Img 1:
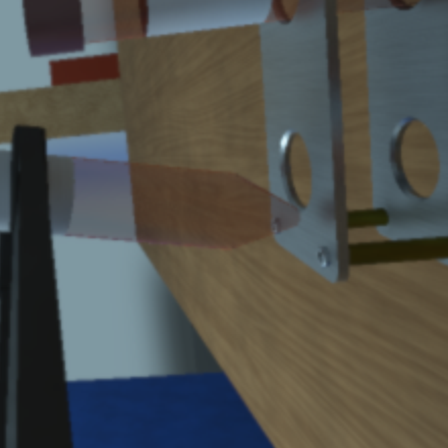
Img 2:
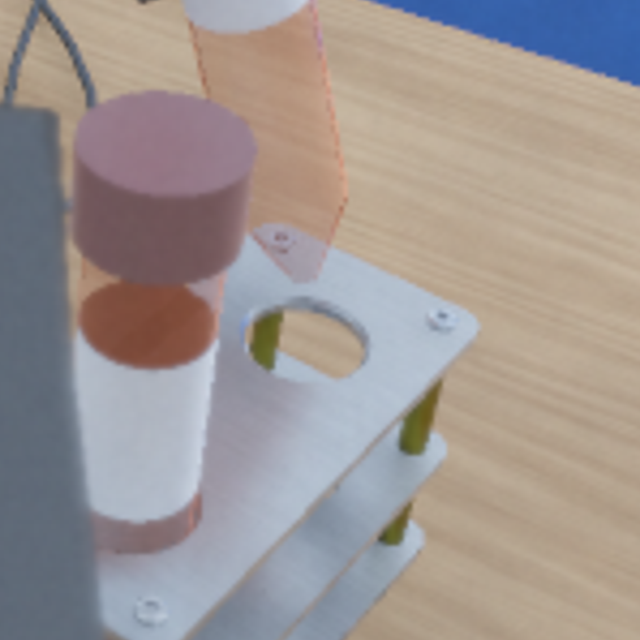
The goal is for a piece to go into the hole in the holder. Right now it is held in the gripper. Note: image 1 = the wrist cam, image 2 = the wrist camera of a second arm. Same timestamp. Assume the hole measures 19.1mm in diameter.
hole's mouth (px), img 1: (294, 170)
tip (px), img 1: (294, 216)
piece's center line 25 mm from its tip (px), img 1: (195, 207)
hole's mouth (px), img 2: (304, 338)
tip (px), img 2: (304, 274)
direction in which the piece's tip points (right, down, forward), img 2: [0.27, 0.72, 0.64]
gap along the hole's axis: 0.0031 m
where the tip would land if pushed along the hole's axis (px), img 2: (302, 288)
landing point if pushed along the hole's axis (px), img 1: (308, 215)
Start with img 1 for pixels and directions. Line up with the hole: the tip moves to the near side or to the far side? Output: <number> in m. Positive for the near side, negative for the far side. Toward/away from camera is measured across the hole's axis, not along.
-0.0047
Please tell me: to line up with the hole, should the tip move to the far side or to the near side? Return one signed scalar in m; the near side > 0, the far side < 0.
-0.0047
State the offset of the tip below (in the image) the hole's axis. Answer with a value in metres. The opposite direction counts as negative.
0.0114
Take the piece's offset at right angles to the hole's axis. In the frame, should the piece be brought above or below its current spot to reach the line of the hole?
Above
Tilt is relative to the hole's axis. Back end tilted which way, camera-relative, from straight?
Toward the camera.
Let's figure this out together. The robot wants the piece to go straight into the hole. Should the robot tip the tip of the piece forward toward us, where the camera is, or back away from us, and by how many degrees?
Forward toward us, 13 degrees.
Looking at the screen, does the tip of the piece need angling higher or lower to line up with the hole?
Higher
